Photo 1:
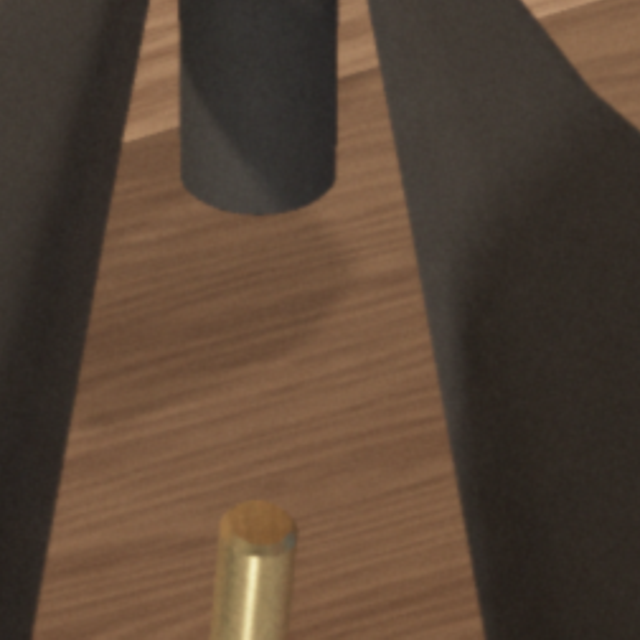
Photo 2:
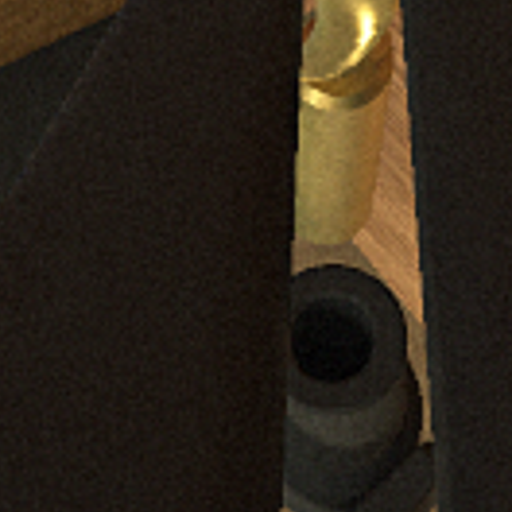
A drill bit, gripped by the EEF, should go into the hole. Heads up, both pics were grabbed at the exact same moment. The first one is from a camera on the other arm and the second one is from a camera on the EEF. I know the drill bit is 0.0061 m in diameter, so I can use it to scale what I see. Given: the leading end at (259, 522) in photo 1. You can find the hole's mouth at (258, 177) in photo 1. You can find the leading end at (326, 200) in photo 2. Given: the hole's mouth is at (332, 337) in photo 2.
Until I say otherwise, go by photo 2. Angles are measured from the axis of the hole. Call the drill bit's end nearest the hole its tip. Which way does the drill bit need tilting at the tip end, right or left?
Right

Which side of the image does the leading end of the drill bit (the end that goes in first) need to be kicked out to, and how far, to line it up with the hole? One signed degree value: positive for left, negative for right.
-2°

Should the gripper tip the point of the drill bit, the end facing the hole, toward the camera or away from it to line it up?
Toward the camera

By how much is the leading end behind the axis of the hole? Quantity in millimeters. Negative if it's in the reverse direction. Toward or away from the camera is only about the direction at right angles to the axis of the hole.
0.1
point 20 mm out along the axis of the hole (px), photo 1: (258, 419)
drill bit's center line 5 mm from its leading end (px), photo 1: (254, 579)
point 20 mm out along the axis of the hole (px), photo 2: (328, 248)
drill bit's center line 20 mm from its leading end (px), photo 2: (334, 104)
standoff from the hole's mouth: 29.0 mm
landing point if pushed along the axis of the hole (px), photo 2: (332, 335)
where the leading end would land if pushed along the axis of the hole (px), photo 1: (259, 177)
